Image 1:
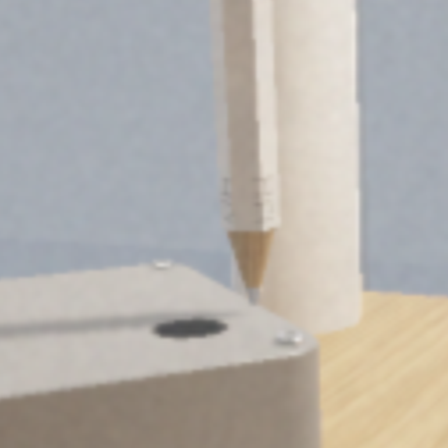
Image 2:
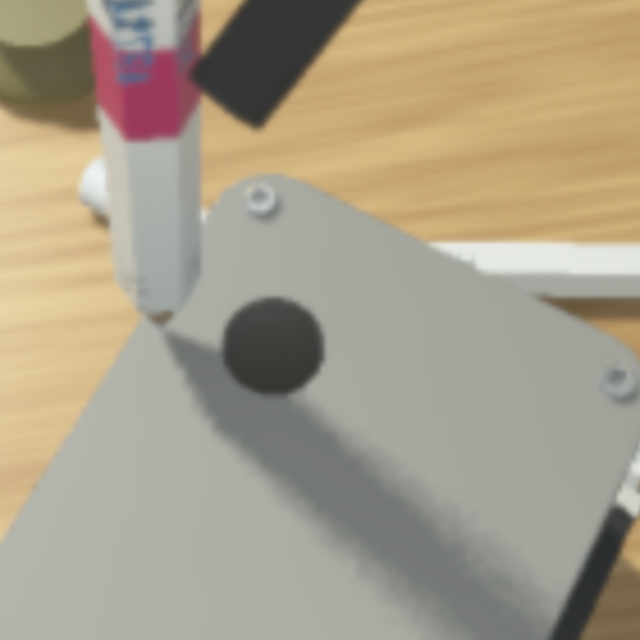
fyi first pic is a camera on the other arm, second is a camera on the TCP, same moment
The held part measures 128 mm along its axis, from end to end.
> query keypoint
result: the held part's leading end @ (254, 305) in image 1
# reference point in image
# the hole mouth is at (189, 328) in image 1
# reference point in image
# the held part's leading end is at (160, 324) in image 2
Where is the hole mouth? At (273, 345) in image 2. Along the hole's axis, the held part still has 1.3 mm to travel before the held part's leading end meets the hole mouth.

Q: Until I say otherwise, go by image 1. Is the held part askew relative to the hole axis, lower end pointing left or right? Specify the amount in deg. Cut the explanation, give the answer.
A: Right, 1°
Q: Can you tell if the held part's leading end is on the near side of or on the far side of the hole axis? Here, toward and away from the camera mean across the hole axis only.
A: Far side
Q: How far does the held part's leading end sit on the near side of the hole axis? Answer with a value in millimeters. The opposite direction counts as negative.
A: -9.2
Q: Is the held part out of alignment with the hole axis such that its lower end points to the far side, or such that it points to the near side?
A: Far side
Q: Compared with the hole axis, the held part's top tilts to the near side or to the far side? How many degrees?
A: Near side, 4°
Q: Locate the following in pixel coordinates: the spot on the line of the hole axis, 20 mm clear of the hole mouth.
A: (184, 209)
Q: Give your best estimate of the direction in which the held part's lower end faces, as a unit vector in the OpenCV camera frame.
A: [0.04, 0.98, 0.17]
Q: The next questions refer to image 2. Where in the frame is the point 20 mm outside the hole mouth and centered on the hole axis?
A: (269, 284)
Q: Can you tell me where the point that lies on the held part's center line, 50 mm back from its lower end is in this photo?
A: (151, 132)
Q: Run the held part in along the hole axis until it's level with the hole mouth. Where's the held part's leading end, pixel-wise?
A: (161, 328)
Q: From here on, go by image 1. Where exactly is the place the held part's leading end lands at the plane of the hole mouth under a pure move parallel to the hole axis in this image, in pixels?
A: (254, 312)
